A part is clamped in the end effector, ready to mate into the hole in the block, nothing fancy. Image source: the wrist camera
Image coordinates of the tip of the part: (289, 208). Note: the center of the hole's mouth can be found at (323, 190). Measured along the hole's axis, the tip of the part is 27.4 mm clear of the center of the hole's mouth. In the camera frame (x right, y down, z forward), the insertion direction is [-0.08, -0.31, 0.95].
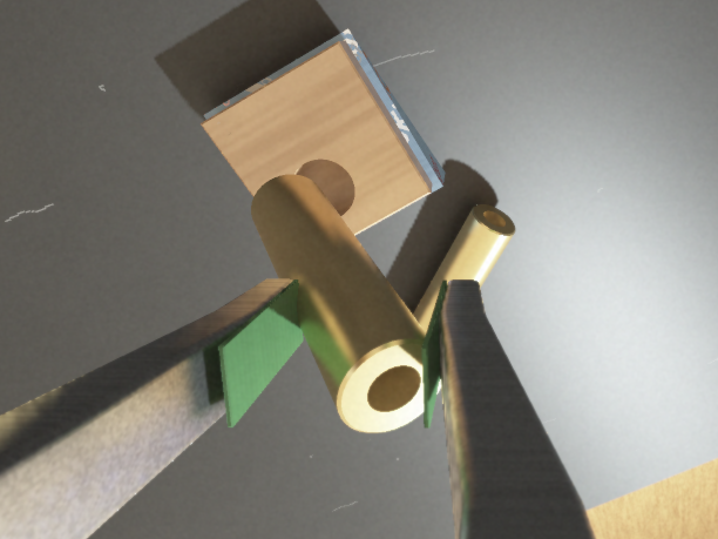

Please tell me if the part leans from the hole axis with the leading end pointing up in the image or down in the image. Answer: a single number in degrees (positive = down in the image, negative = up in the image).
-10
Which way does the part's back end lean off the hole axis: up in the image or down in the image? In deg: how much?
down, 10°
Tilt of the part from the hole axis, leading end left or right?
left
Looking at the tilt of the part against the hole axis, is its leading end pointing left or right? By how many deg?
left, 26°
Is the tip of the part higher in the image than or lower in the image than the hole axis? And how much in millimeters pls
higher, 1.5 mm
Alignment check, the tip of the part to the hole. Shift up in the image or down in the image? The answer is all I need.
down
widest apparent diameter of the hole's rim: 65 px
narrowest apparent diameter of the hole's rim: 59 px
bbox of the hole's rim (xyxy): [290, 159, 354, 220]
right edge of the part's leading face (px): (324, 200)
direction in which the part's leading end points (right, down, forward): [-0.50, -0.42, 0.76]
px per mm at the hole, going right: 2.9
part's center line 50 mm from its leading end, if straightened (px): (230, 270)
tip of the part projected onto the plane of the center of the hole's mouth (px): (309, 186)
